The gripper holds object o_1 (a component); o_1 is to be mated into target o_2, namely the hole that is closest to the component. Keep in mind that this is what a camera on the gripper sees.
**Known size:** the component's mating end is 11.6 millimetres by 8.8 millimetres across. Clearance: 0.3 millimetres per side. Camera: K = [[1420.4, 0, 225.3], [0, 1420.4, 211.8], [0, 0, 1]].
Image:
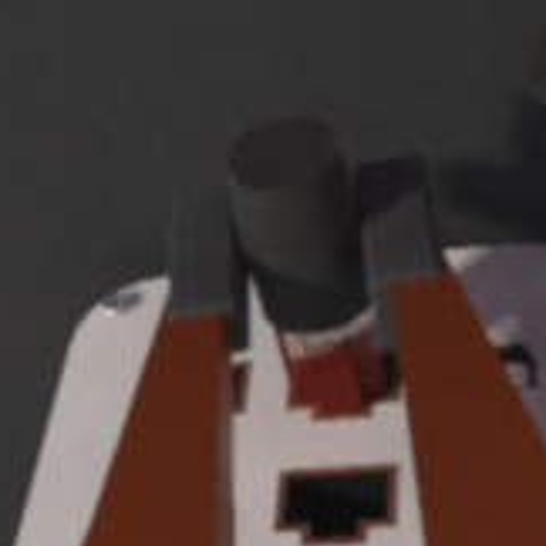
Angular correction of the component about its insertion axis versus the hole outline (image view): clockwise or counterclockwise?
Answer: clockwise

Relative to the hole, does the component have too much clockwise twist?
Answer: No.
